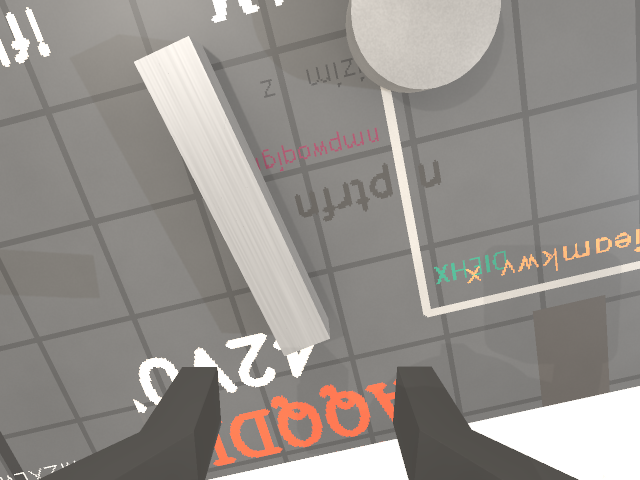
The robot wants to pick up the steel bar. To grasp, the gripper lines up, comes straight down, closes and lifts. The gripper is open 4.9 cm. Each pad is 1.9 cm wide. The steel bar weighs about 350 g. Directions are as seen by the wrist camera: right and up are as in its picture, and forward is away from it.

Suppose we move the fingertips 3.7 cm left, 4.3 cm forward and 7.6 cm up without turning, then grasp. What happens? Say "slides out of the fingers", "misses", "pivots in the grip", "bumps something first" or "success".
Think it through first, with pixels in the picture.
Open fingertips: (151, 155) and (279, 156)
Their height above the table: 0.8 cm
Way in: clear.
The fingers overlap it by 0.9 cm from their tips.
Width at the pads: 3.0 cm
Once gripped, the pads press on it head-on.
Weight: about 350 g
Center of mass: (245, 209), 2.3 cm horizontally from the middle of where it's gripped
The pads can hold that.
Answer: success
